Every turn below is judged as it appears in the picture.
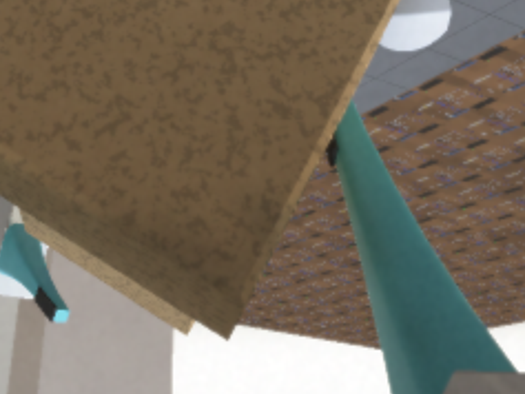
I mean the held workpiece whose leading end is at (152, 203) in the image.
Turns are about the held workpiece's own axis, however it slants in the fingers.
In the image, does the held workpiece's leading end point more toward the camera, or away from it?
Away
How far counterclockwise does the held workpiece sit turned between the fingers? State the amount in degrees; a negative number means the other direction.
-32
